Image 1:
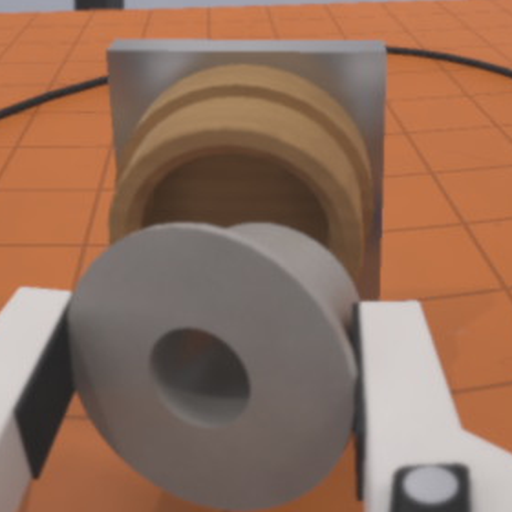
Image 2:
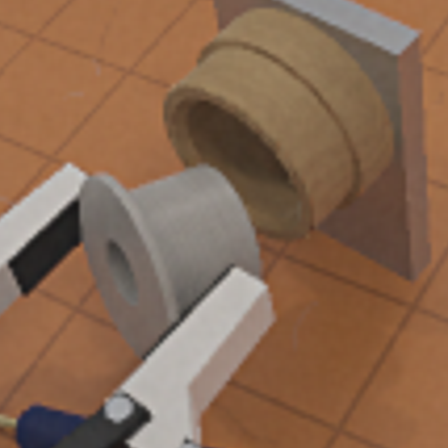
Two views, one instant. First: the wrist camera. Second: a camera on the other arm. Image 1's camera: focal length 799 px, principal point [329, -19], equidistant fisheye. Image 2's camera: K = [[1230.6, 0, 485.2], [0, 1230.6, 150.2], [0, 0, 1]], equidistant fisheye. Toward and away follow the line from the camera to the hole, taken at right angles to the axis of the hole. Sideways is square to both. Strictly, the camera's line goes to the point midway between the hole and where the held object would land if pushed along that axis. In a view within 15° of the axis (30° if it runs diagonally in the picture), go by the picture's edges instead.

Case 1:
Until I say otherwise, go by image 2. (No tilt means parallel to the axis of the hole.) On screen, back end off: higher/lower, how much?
Higher, 22°

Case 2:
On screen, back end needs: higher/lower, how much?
Lower, 22°

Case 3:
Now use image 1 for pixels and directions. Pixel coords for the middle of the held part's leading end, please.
[268, 316]

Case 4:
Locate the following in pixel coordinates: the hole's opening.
[233, 246]

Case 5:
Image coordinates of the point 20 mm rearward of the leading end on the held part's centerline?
[204, 373]

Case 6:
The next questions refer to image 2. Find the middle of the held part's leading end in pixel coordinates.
[223, 233]

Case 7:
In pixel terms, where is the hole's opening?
[235, 167]

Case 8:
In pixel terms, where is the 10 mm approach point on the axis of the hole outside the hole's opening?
[200, 200]

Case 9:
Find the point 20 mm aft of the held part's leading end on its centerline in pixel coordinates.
[130, 269]

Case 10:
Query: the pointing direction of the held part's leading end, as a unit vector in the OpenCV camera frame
[0.76, -0.30, 0.58]

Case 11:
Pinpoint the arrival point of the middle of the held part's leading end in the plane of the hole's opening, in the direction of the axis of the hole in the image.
[260, 196]

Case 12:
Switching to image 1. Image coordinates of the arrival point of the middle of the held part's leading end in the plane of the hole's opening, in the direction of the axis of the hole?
[273, 274]

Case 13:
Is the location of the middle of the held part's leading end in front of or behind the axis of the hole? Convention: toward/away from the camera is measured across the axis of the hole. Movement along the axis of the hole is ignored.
Behind

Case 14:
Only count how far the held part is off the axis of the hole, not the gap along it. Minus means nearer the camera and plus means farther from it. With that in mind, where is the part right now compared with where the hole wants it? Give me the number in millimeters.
+3.8 mm
